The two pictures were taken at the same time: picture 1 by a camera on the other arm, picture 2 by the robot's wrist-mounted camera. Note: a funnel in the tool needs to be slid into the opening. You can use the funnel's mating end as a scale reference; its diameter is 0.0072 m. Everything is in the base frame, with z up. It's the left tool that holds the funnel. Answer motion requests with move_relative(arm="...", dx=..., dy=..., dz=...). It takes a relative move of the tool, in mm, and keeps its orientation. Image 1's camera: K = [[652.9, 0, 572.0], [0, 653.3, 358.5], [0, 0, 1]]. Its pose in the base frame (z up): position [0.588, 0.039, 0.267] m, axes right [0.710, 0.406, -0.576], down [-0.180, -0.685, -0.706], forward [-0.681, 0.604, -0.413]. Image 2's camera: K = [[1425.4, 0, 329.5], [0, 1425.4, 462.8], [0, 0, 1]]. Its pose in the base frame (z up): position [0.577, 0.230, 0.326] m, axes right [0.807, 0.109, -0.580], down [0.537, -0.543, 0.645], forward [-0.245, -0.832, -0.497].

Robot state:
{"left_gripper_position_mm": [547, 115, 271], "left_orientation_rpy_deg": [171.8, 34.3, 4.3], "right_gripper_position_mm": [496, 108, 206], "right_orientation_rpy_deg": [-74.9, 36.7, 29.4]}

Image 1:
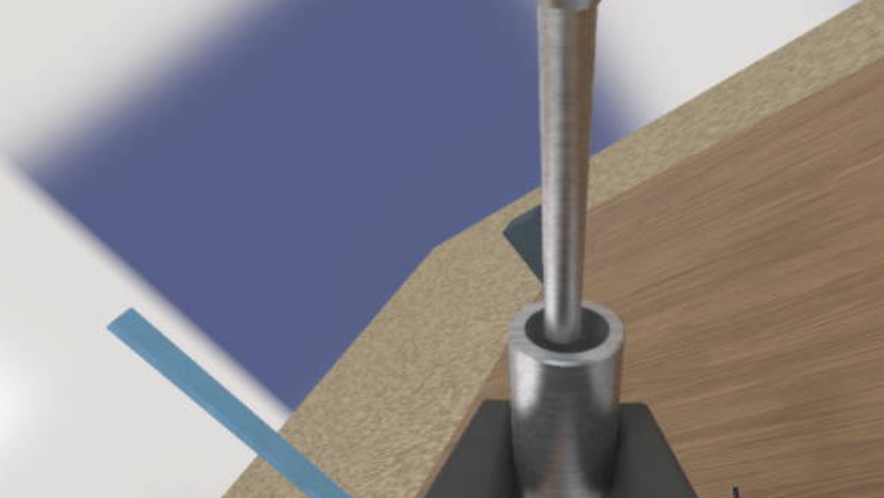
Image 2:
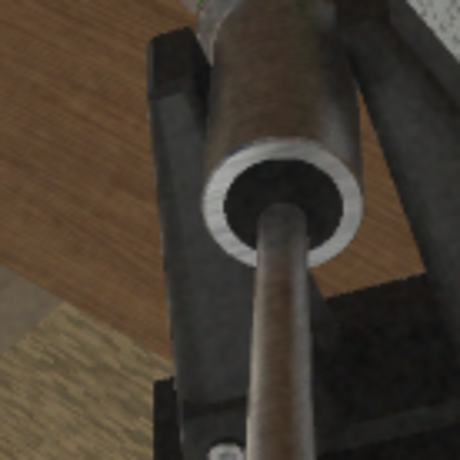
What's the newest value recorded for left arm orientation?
[171.8, 34.3, 4.3]

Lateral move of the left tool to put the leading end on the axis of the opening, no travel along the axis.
move_relative(arm="left", dx=0, dy=2, dz=0)
